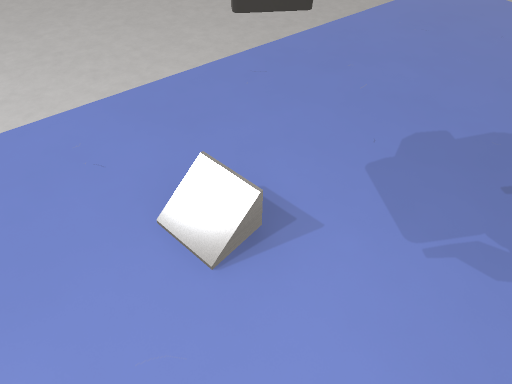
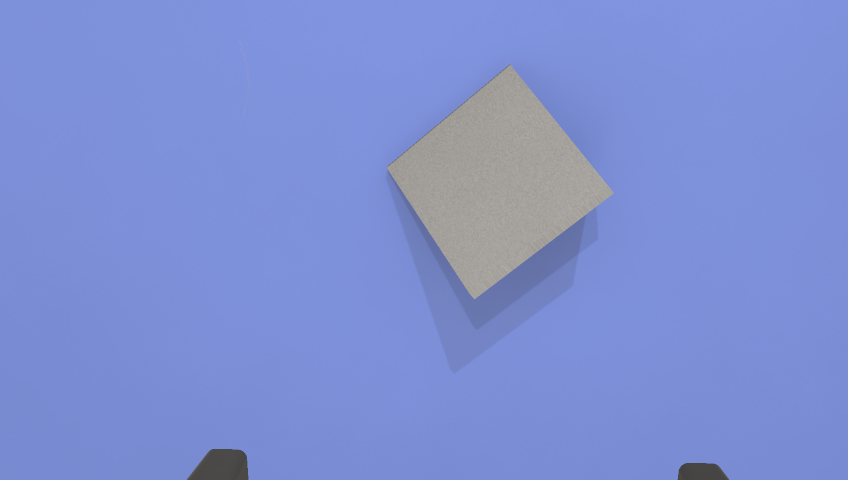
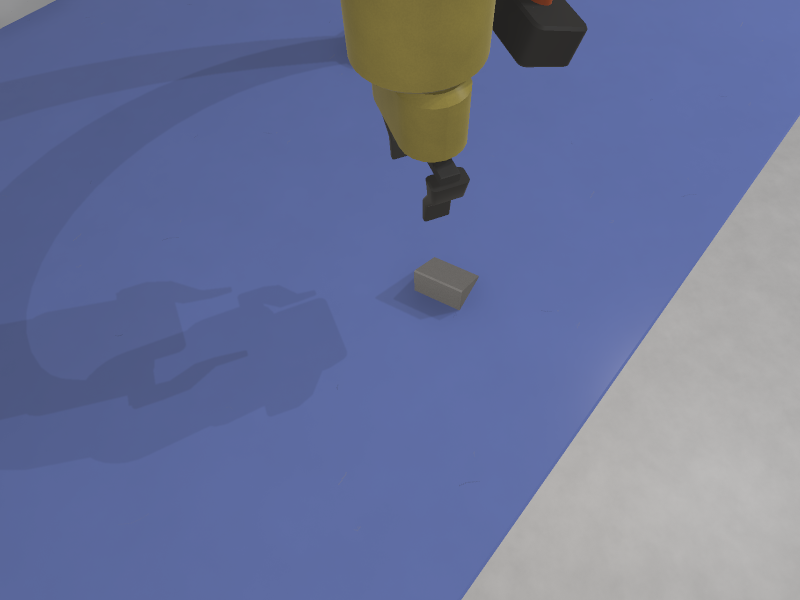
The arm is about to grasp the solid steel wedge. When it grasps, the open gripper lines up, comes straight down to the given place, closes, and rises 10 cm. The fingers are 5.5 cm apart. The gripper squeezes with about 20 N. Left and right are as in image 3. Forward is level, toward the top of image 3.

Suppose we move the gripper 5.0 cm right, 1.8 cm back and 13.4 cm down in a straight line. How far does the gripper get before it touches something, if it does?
About 12.3 cm
